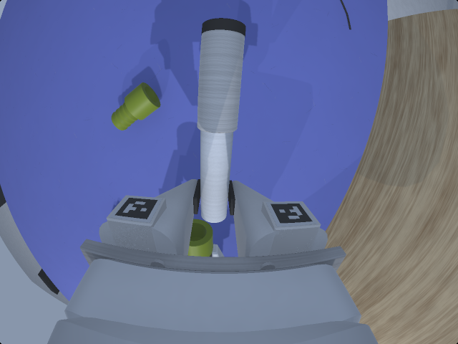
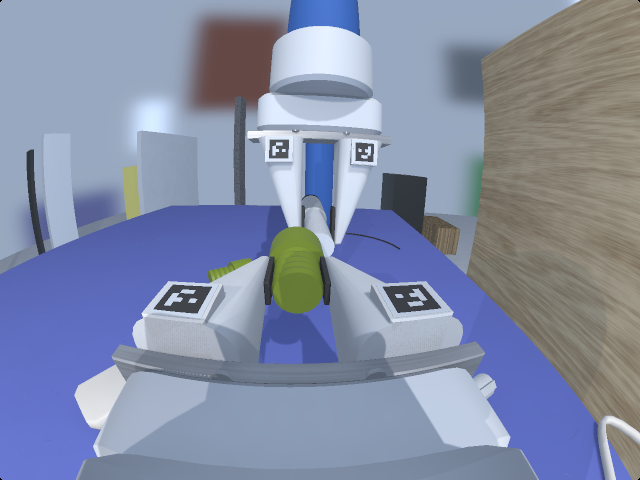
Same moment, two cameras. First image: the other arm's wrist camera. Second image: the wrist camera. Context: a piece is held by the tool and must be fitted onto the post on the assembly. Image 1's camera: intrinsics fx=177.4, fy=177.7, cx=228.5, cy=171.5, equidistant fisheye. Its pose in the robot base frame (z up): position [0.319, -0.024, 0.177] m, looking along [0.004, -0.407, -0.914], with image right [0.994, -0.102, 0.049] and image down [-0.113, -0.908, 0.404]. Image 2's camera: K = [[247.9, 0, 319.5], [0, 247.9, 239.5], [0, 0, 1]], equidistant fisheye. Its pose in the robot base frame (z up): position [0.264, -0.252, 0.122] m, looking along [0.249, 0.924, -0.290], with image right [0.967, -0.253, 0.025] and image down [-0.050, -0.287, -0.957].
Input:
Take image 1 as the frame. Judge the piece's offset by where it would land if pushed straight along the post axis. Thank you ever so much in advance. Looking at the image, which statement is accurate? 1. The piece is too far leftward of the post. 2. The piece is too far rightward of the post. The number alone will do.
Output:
1

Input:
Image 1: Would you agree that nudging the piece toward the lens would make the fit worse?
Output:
Yes

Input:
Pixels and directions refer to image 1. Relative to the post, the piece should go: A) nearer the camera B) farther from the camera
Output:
B

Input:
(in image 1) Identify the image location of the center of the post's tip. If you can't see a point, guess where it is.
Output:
(213, 214)

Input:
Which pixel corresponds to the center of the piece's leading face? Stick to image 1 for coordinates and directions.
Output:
(194, 231)

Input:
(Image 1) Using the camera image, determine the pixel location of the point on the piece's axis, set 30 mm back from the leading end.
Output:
(196, 253)

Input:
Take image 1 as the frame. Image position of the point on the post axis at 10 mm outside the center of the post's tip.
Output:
(213, 223)

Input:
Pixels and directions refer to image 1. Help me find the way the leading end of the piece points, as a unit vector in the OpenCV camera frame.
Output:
[0.05, -0.88, -0.47]

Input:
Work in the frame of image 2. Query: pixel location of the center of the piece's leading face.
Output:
(296, 250)

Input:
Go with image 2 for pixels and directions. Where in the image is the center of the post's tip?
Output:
(319, 247)

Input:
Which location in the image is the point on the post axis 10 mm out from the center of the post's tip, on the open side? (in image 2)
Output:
(321, 253)

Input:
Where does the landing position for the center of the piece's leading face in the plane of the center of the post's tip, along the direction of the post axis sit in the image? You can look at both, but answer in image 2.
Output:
(296, 240)

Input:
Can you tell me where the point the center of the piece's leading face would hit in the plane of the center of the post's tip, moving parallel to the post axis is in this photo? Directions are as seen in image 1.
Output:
(193, 217)
